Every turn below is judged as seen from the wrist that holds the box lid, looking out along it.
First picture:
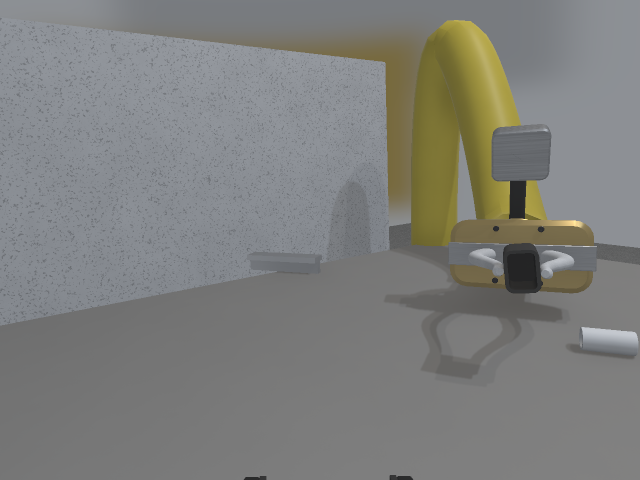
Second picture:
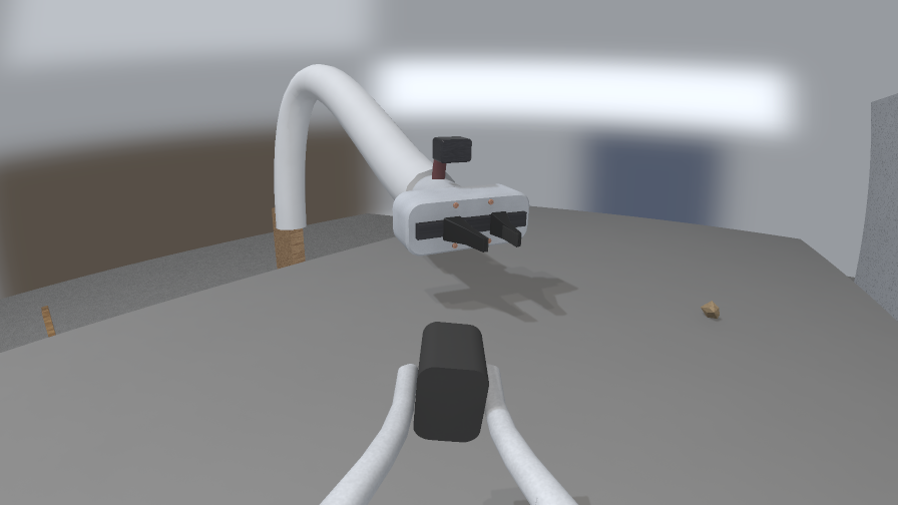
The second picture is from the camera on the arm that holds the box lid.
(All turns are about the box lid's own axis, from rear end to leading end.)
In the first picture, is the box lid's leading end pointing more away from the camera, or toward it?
Toward
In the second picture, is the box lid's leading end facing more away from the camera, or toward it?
Away
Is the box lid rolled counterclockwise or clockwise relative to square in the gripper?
Clockwise
